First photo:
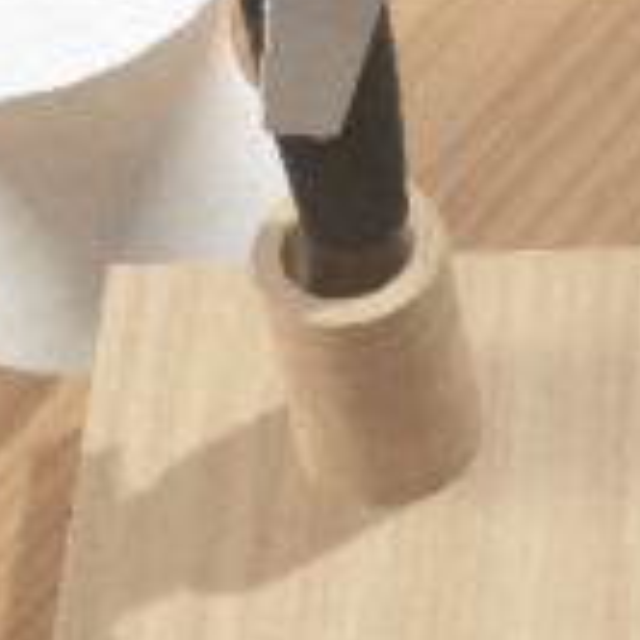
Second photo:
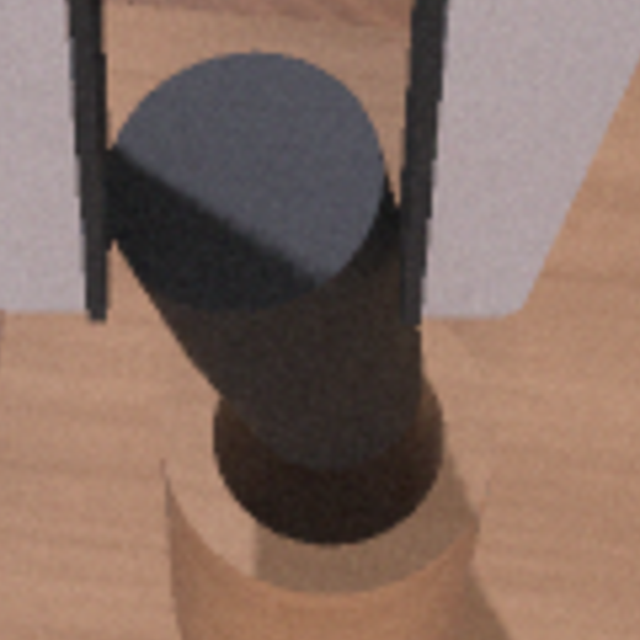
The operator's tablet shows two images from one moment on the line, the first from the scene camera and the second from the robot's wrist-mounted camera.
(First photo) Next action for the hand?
Tilt the held stopper's back end 10° towards the camera, pivoting on its leading end. Shift the held stopper 1.4 mm left. Then guide it straight in.
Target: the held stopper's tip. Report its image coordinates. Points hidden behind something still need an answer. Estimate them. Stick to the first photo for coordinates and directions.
(355, 215)
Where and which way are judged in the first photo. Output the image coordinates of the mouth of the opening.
(347, 247)
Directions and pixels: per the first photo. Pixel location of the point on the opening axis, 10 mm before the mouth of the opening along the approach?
(331, 180)
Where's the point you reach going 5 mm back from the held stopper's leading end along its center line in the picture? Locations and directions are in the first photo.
(347, 174)
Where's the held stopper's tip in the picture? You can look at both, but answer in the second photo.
(332, 380)
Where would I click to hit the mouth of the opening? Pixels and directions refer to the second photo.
(328, 434)
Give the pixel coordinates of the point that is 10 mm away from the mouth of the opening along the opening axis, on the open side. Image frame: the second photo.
(333, 370)
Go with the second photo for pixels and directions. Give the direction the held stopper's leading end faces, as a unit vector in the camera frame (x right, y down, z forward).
[0.16, 0.39, 0.91]
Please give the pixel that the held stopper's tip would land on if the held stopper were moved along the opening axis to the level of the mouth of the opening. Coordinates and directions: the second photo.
(329, 409)
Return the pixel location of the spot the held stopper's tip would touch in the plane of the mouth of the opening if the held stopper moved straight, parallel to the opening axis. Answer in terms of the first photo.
(362, 245)
